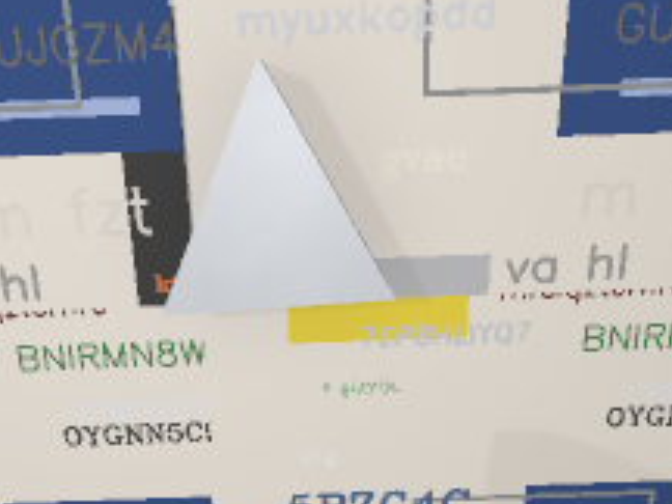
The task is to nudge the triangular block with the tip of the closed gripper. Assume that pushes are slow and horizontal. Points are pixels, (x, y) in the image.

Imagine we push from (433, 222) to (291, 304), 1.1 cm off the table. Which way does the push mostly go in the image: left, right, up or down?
left

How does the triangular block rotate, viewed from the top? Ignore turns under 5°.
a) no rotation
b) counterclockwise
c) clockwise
c
